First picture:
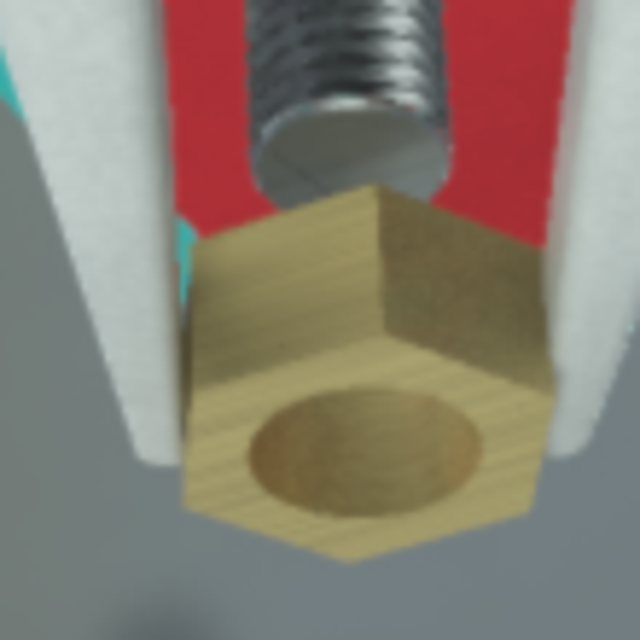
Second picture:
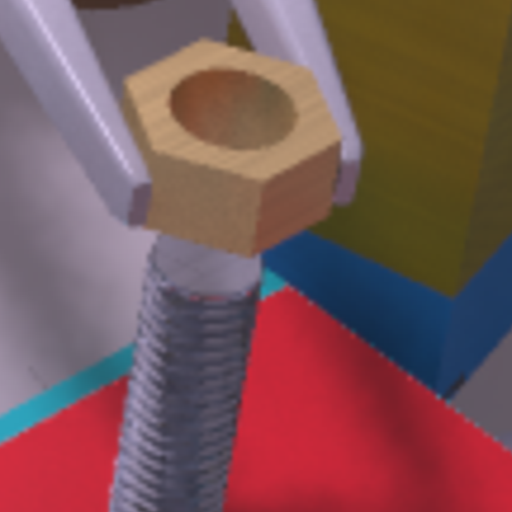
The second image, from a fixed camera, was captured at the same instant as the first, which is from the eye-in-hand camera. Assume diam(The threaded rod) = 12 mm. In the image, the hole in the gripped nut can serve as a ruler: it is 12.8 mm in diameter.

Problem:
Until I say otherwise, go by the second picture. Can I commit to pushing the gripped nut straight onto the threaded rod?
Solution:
Yes. It's lined up and straight, so push it straight on.
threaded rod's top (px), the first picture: [351, 169]
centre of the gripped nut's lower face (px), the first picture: [358, 302]
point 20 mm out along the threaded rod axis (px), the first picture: [365, 458]
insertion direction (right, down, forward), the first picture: [-0.02, -0.83, 0.56]
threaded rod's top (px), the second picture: [207, 258]
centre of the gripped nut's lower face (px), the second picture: [220, 187]
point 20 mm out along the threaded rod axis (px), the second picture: [232, 105]
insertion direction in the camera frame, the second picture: [-0.06, 0.84, 0.53]
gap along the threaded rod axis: 0.95 cm
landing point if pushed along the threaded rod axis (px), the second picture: [208, 259]
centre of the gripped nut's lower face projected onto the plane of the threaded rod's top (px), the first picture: [352, 170]
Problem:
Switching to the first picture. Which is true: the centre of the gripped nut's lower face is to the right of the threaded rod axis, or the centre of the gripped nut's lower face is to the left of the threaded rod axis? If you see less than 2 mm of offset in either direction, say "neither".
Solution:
neither
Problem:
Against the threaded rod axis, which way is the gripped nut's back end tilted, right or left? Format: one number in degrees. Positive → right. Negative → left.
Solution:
0
